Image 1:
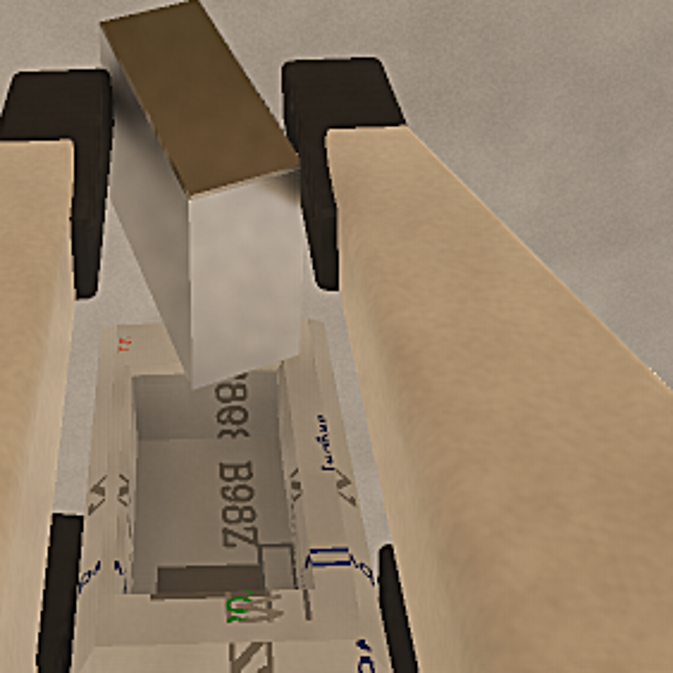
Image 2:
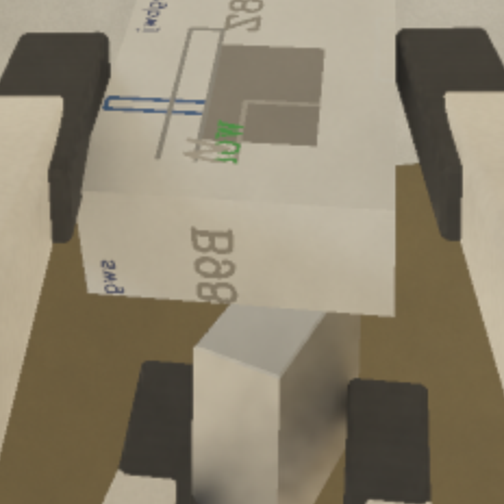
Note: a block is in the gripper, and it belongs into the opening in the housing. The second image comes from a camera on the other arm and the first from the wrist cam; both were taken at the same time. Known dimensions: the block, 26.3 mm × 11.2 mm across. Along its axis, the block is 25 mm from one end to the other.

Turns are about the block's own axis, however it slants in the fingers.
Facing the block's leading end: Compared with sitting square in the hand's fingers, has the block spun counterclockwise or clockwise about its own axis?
clockwise
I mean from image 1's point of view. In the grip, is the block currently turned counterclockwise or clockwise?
counterclockwise
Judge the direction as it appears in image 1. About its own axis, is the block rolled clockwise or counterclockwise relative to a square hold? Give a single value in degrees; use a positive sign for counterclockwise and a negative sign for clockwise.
19
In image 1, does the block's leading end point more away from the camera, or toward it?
away
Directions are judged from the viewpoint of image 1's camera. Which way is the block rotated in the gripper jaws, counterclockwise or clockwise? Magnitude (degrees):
19° counterclockwise
